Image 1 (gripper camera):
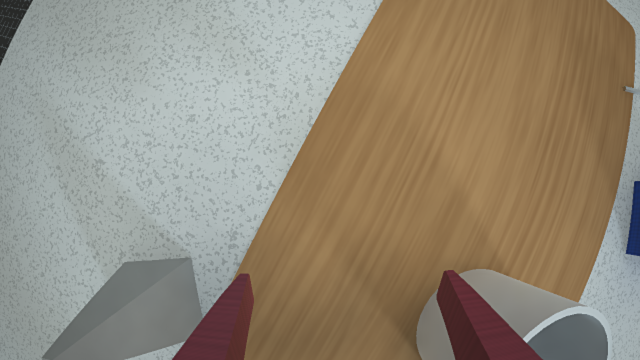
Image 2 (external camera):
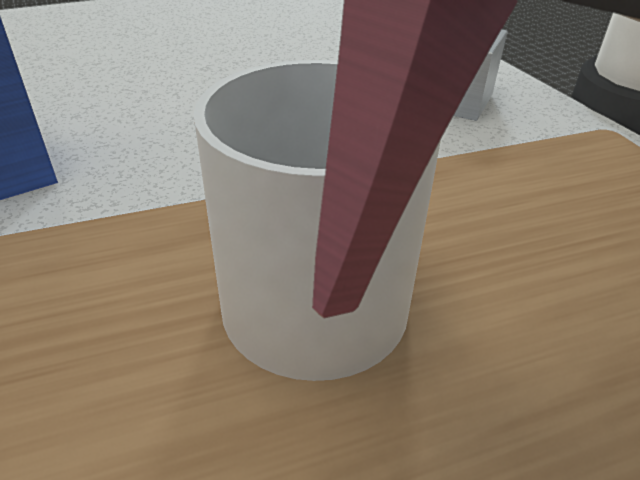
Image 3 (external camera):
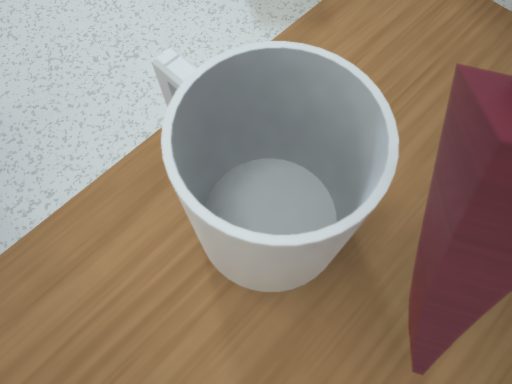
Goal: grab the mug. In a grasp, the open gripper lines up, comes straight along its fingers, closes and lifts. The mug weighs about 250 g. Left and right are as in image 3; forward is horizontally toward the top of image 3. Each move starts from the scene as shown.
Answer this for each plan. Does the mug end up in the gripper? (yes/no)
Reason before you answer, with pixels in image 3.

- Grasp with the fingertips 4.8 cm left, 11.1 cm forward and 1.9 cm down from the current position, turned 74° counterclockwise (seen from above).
Open fingertips: (295, 175) and (370, 64)
Their height above the table: 6.6 cm
Way in: clear.
The fingers overlap it by 3.9 cm from their tips.
Width at the pads: 1.0 cm
Once gripped, the pads press on it about 15° from head-on.
Weight: about 250 g
Center of mass: (264, 184)
The pads can hold that.
Answer: yes

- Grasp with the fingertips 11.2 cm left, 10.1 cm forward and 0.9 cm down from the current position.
Open fingertips: (114, 101) and (272, 143)
Their height above the table: 7.6 cm
Way in: clear.
The fingers overlap it by 2.7 cm from their tips.
Width at the pads: 1.5 cm
Once gripped, the pads press on it about 5° from head-on.
Weight: about 250 g
Center of mass: (264, 184)
The pads can hold that.
Answer: yes

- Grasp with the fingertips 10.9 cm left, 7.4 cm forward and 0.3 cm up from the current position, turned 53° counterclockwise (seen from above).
Open fingertips: (102, 222) and (267, 118)
Their height above the table: 8.8 cm
Way in: clear.
The fingers overlap it by 1.5 cm from their tips.
Width at the pads: 1.3 cm
Once gripped, the pads press on it about 5° from head-on.
Weight: about 250 g
Center of mass: (264, 184)
The pads can hold that.
Answer: yes

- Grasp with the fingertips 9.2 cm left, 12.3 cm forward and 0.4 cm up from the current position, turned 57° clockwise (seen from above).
Open fingertips: (219, 1) and (263, 132)
Their height above the table: 8.9 cm
Way in: clear.
The fingers overlap it by 1.3 cm from their tips.
Width at the pads: 0.4 cm
Once gripped, the pads press on it about 10° from head-on.
Weight: about 250 g
Center of mass: (264, 184)
The pads can hold that.
Answer: yes

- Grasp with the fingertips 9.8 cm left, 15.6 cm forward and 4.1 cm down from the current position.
Open fingertips: (172, 56) and (294, 86)
Their height above the table: 4.4 cm
Way in: clear.
Between the pads: nothing. They close 1.9 cm to the side of it.
Answer: no

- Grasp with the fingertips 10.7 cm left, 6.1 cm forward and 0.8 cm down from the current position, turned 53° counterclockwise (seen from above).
Open fingertips: (113, 264) and (272, 159)
Their height above the table: 7.7 cm
Way in: clear.
The fingers overlap it by 2.7 cm from their tips.
Width at the pads: 1.0 cm
Once gripped, the pads press on it about 10° from head-on.
Weight: about 250 g
Center of mass: (264, 184)
The pads can hold that.
Answer: yes
